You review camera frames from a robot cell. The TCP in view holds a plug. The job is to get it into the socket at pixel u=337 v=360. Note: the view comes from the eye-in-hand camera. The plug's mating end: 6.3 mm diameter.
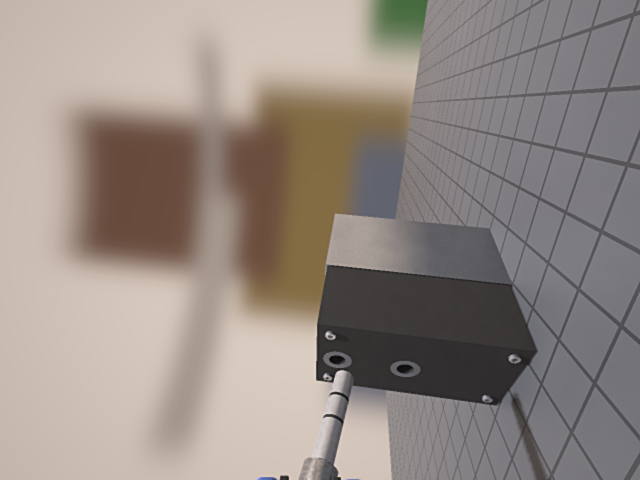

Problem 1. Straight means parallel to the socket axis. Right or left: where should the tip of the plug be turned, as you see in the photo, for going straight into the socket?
left
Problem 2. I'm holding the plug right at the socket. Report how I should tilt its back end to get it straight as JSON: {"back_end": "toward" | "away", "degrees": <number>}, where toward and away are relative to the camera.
{"back_end": "away", "degrees": 6}
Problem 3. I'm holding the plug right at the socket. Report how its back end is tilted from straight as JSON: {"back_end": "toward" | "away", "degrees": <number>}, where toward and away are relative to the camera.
{"back_end": "toward", "degrees": 6}
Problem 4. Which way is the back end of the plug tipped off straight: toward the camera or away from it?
The back end is tipped toward the camera.
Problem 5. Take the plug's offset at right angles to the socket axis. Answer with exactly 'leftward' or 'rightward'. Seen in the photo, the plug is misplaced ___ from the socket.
rightward
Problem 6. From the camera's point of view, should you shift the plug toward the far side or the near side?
The far side
